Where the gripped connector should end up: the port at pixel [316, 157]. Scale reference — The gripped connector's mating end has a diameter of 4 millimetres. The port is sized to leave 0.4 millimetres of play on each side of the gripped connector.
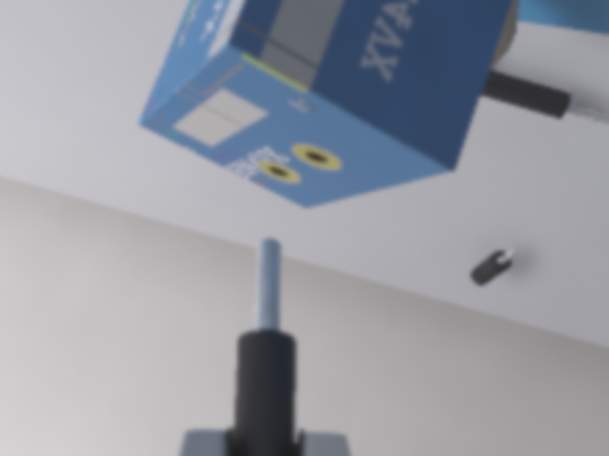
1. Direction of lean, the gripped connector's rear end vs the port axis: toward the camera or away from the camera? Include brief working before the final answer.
If it were straight, the gripped connector would be seen about 78° from end-on
It's seen about 57° from end-on
Its rear end leans 78 - 57 = 21° toward the camera, so its tip points away from the camera
Answer: toward

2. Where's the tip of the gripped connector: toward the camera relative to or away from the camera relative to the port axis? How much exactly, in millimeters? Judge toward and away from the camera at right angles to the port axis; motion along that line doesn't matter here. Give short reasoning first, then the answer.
Tip at (269, 242), port at (316, 157)
Gap along the axis ≈ 22.4 mm
Pushed straight in, it lands at (315, 120)
Its miss has a component of 33.2 px toward the camera
Scale that way ≈ 2.01 px/mm
Offset = 33.2 / 2.01 = 16.5 mm
Answer: 16.5 mm toward

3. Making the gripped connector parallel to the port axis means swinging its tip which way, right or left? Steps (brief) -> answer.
Tip at (269, 242)
30 mm back along its center line: (265, 417)
If it were straight, that would be at (203, 418)
The difference has a component of 55.1 px right
At about 6.66 px/mm, that's 55.1 / 6.66 = 8.3 mm
Its rear end leans asin(8.3 / 30) = 16° that way, so its tip points left
Answer: right

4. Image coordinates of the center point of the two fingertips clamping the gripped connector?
(264, 439)

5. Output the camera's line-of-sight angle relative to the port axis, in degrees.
70

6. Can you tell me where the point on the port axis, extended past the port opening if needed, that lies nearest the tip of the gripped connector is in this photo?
(276, 265)
